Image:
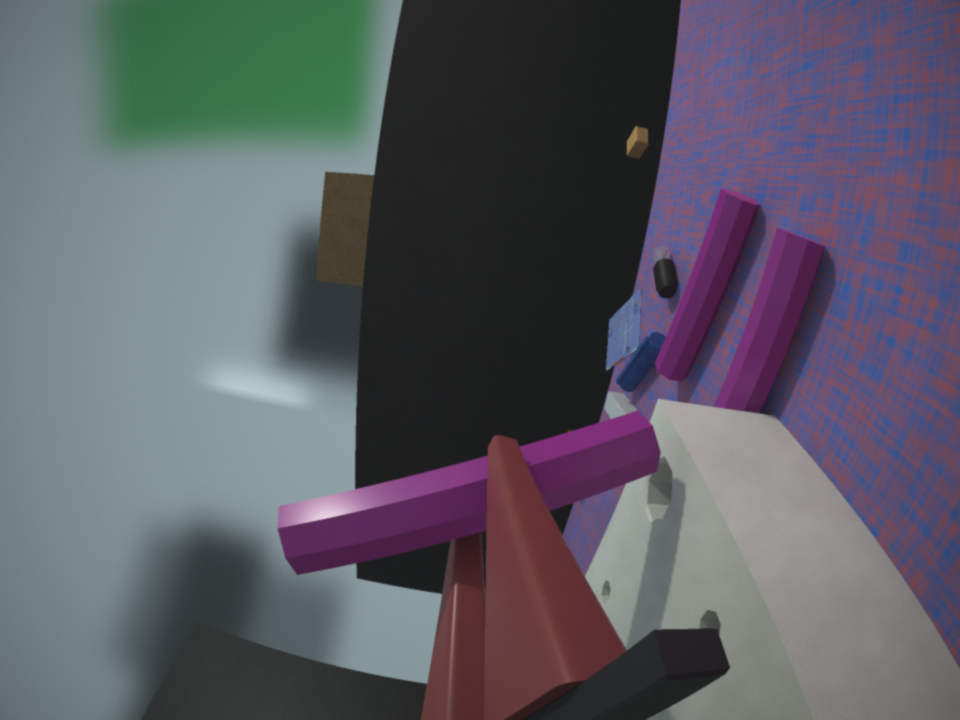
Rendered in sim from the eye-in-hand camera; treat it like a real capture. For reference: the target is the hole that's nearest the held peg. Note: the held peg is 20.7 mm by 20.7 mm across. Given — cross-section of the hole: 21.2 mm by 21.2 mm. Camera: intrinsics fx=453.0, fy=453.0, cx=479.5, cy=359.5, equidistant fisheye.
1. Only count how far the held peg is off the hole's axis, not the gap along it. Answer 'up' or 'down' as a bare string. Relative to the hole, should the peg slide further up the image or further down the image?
down

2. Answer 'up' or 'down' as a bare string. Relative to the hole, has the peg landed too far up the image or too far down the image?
up

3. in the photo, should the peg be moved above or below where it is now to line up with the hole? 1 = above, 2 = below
2

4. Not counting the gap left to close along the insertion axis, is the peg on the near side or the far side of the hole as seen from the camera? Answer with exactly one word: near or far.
near

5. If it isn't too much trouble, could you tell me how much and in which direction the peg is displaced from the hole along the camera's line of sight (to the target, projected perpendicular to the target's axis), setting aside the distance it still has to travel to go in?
12.8 mm toward the camera

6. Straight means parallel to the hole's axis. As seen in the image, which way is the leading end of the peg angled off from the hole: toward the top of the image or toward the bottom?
top

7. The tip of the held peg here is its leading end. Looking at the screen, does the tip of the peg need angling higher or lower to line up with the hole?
Lower

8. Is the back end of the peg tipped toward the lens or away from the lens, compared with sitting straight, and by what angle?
Toward the lens, 6°

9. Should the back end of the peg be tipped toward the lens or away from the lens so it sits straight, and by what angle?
Away from the lens, 6°
